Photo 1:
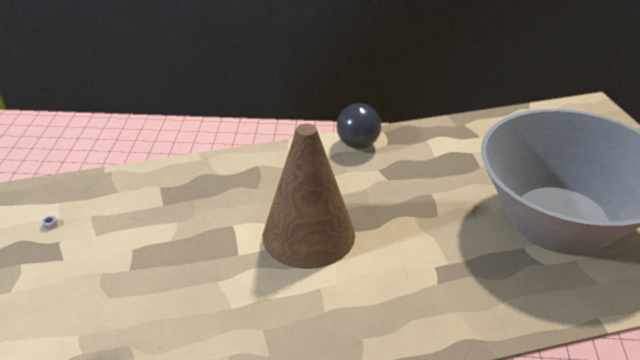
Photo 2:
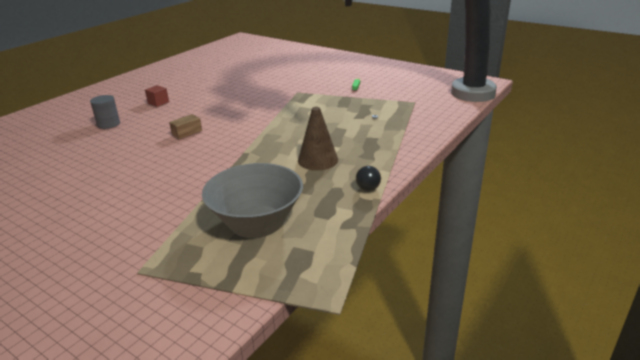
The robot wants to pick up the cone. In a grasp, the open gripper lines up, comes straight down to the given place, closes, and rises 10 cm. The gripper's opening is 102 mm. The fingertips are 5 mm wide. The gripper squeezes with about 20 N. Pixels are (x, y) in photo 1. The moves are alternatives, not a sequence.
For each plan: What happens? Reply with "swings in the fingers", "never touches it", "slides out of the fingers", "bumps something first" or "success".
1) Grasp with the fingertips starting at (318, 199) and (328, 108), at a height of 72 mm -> slides out of the fingers
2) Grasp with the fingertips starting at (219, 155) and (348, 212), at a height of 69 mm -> never touches it
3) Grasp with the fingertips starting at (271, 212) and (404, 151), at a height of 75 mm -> never touches it
